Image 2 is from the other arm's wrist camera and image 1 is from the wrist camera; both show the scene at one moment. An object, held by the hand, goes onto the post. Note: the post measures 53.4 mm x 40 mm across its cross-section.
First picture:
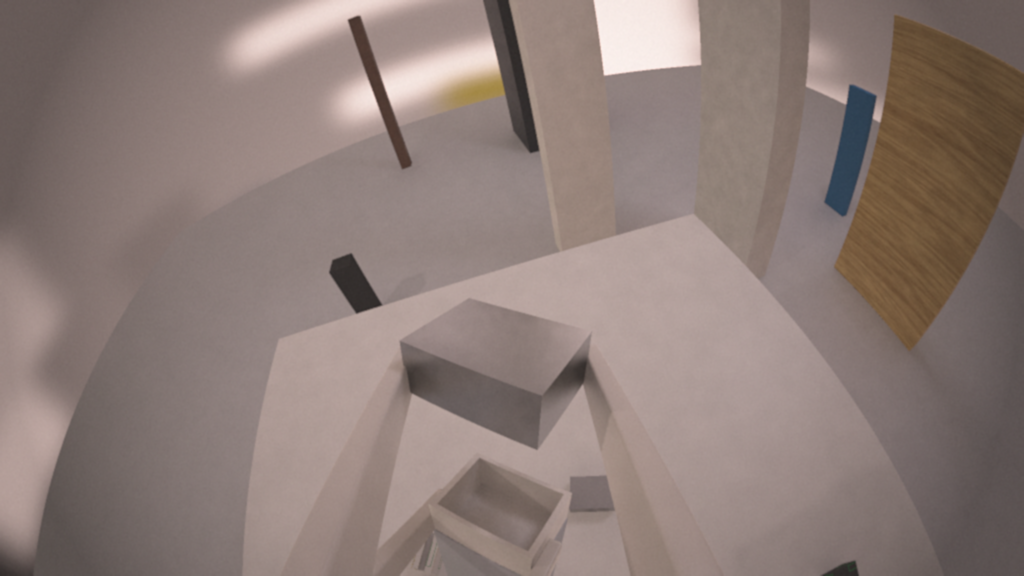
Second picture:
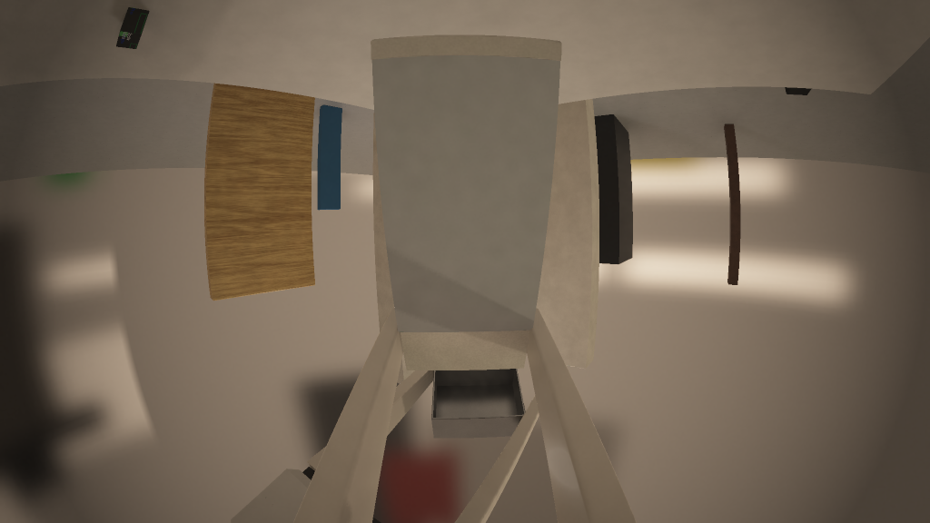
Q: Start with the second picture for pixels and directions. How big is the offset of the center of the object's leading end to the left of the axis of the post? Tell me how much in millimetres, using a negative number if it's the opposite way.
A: -7.9
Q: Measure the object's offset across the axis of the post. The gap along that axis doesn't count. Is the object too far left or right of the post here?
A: right
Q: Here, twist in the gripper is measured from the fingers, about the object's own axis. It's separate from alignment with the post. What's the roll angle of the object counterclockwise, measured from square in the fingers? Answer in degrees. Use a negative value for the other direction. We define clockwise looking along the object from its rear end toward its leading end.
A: -32
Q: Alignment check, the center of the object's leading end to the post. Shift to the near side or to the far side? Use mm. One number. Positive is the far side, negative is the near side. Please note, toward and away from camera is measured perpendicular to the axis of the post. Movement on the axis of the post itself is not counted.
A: -12.5
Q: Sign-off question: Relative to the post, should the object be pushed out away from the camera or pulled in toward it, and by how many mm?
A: In toward the camera, 12.5 mm
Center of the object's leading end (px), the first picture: (497,388)
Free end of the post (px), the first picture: (501,500)
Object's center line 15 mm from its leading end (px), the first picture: (497,357)
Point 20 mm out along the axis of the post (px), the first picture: (500,475)
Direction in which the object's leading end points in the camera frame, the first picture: [-0.02, 0.92, 0.39]
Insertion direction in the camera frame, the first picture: [-0.02, 0.92, 0.39]
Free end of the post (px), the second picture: (464,340)
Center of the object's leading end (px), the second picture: (477,390)
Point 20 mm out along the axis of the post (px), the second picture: (464,367)
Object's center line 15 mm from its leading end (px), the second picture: (476,404)
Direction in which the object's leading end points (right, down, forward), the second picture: [0.00, -0.87, -0.50]
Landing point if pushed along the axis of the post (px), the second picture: (480,324)
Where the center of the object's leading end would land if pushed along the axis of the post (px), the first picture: (498,476)
